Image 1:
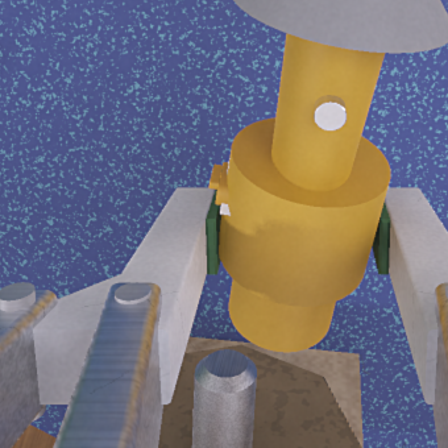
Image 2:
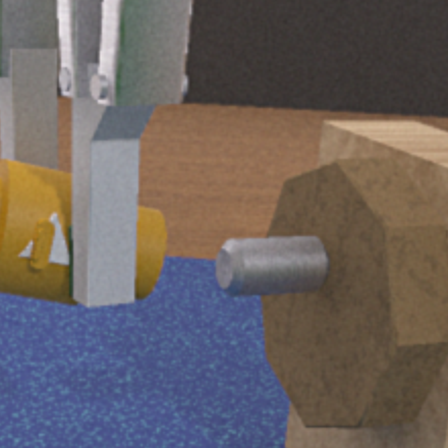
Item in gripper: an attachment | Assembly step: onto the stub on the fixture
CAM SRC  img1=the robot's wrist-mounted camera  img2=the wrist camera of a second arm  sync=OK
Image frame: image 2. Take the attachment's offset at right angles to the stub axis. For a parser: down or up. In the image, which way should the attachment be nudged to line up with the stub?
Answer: down
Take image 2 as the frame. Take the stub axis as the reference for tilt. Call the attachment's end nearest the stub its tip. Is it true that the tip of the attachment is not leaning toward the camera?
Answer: No
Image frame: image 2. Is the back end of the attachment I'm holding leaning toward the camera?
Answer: No.
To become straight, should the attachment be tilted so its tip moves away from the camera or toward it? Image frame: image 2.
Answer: It should be tilted so its tip moves away from the camera.
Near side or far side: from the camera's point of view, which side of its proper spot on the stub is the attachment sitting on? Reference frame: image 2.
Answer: Far side
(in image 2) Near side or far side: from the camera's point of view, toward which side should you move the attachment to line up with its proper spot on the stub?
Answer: Near side
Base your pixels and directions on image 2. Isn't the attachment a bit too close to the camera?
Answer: No
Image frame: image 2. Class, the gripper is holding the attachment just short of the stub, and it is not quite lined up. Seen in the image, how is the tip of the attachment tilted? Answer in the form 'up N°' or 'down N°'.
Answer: down 13°
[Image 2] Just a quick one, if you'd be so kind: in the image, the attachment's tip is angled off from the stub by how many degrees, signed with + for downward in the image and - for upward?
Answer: +13°
